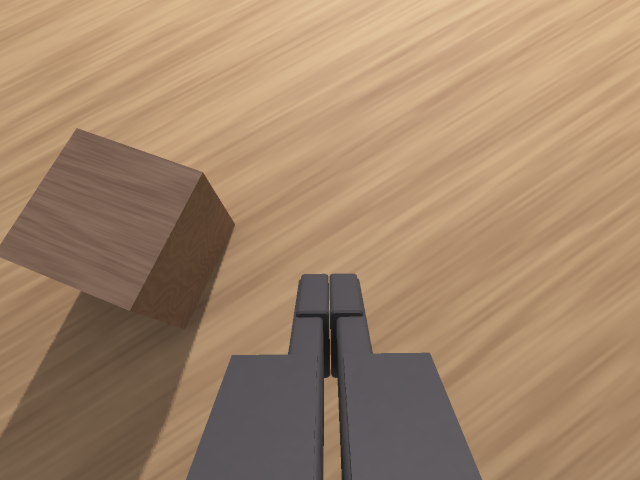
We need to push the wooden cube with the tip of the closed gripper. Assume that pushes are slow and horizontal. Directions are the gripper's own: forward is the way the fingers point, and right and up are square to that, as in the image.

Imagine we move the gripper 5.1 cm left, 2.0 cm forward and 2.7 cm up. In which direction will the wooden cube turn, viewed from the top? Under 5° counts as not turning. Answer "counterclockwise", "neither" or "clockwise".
counterclockwise

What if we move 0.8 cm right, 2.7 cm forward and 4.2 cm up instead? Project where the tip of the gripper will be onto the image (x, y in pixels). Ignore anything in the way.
[350, 146]

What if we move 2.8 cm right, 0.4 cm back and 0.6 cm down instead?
[425, 326]

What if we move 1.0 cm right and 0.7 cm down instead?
[364, 323]

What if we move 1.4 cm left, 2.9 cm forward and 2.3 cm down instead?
[294, 322]
